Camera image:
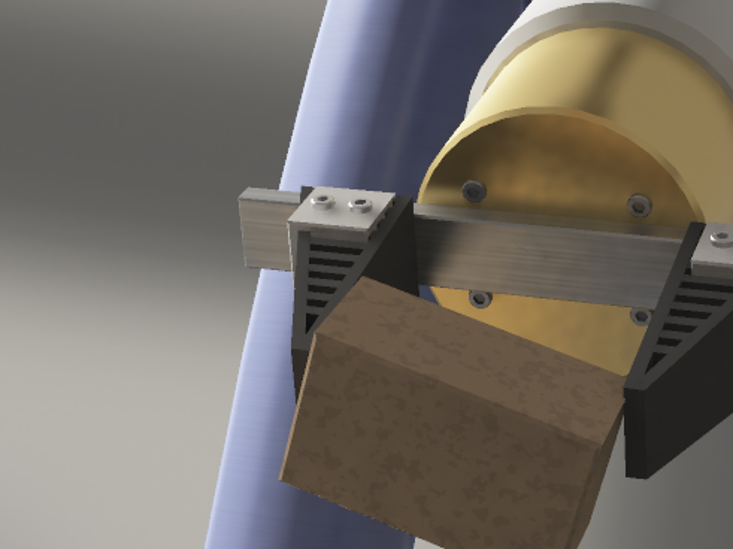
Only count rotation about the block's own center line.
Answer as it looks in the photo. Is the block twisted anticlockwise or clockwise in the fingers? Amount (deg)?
16.3° clockwise
